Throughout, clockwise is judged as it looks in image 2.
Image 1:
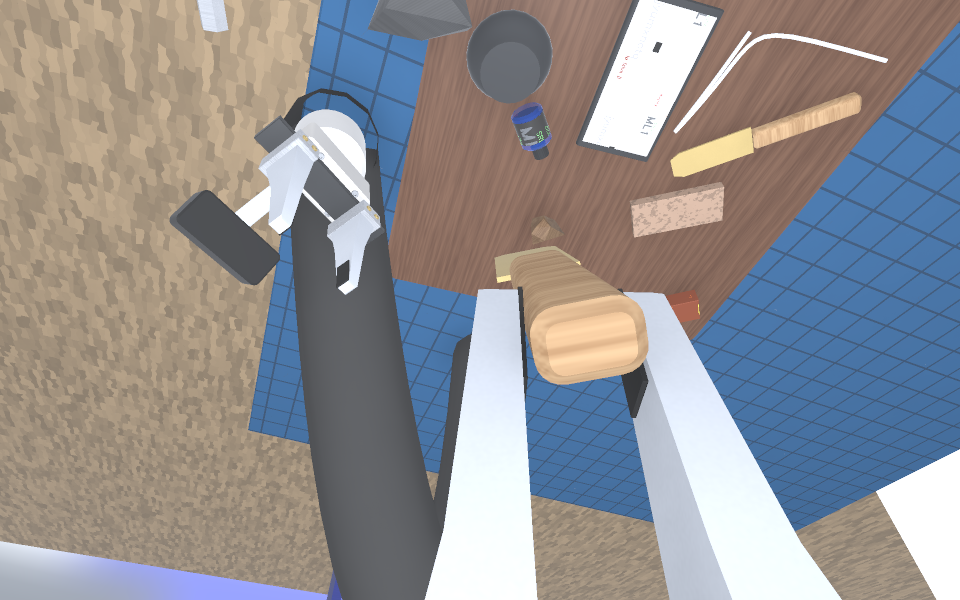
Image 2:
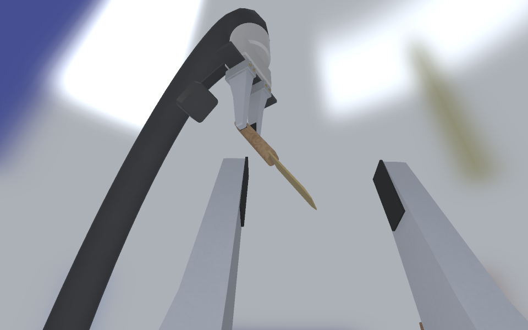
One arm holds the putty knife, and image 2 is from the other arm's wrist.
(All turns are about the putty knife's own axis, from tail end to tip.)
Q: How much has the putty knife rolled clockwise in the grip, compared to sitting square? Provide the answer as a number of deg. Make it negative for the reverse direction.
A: 12.4
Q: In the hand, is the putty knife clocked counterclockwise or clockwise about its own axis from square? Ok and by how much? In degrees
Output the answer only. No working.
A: 12.4° clockwise
